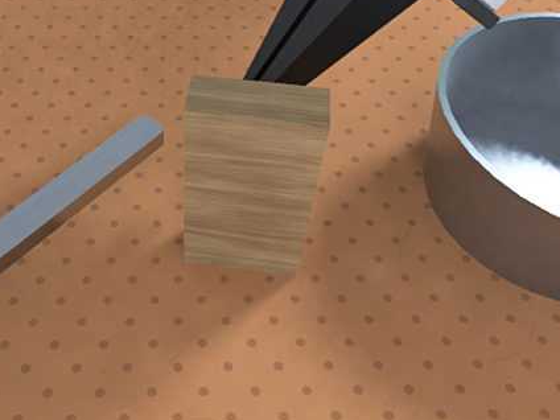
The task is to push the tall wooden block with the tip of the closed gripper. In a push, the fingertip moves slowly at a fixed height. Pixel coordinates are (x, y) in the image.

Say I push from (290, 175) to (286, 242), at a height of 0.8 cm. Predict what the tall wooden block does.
It slides, and turns clockwise by about 25° (seen from above).

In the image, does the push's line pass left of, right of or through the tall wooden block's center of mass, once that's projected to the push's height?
Right of it

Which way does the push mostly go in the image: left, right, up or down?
down
